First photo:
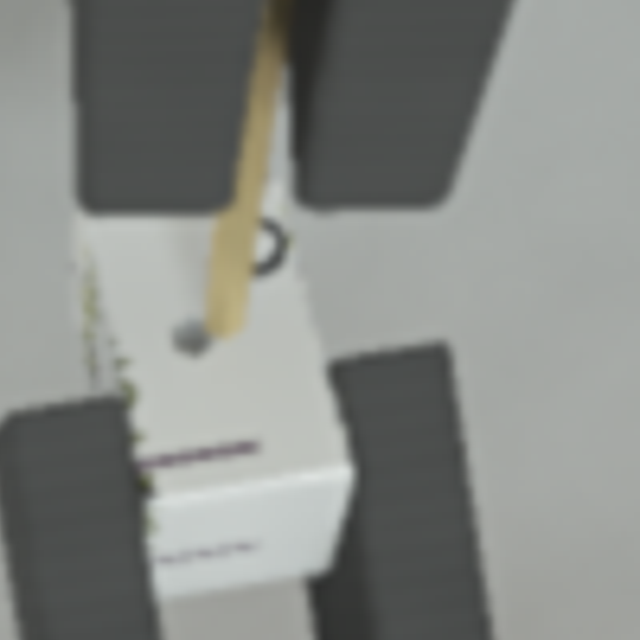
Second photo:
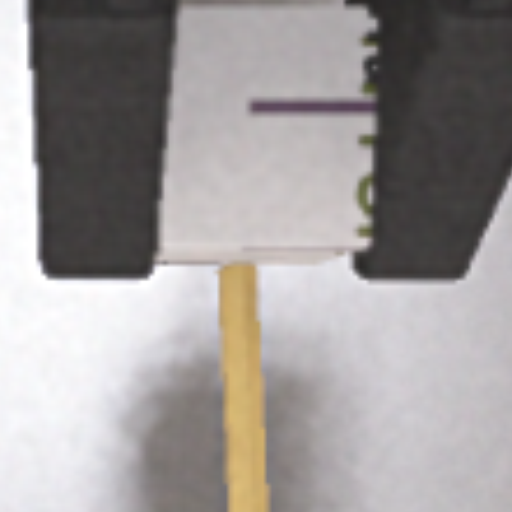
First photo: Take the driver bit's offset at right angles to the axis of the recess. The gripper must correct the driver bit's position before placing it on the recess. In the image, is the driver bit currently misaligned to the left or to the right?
To the right

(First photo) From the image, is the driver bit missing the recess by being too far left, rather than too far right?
No

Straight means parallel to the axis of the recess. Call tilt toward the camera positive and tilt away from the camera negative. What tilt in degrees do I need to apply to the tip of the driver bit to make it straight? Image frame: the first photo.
+8°

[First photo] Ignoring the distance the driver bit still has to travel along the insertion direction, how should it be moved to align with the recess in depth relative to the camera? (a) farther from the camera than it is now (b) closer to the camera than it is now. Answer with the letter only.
b

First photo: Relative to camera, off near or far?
Far
